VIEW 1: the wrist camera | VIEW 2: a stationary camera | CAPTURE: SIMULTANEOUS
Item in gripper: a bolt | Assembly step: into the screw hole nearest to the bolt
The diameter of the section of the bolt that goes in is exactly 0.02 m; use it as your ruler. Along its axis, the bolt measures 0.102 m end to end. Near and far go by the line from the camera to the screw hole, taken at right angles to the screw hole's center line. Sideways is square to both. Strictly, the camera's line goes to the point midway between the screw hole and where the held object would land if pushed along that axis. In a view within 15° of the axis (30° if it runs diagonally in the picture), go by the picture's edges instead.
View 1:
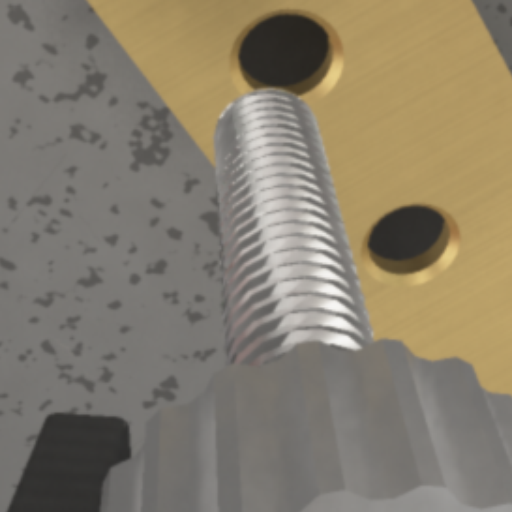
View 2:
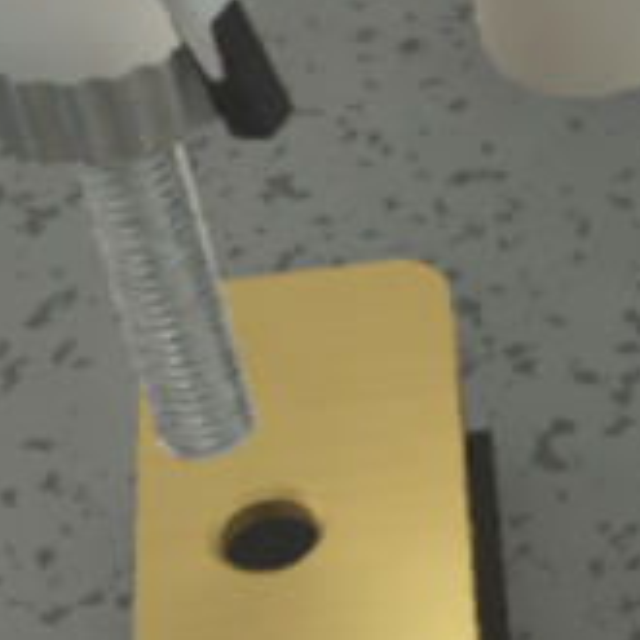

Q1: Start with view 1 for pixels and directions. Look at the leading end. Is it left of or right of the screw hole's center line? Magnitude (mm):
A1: Left, 7.2 mm
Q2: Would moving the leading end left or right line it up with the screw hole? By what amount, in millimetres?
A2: Right, 7.2 mm
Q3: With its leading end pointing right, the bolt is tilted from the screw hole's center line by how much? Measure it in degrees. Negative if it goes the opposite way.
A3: 1
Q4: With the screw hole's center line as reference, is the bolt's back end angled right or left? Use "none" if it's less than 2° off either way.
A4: none
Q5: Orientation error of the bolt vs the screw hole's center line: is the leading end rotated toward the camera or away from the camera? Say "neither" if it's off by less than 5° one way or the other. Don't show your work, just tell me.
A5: neither
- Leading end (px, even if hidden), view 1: [266, 133]
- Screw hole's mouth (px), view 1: [287, 61]
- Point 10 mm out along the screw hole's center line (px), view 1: [293, 83]
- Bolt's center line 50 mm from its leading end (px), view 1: [293, 307]
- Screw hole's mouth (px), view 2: [267, 529]
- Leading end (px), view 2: [206, 430]
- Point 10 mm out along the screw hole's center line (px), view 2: [257, 496]
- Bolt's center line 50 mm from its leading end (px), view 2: [151, 236]
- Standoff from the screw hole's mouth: 27.5 mm
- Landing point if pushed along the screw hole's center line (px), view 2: [235, 521]
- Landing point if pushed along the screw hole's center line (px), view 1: [253, 64]
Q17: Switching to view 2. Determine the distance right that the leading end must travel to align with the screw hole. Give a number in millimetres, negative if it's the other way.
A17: 5.6
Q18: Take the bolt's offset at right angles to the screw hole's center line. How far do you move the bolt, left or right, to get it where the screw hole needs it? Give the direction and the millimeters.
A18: 5.6 mm right
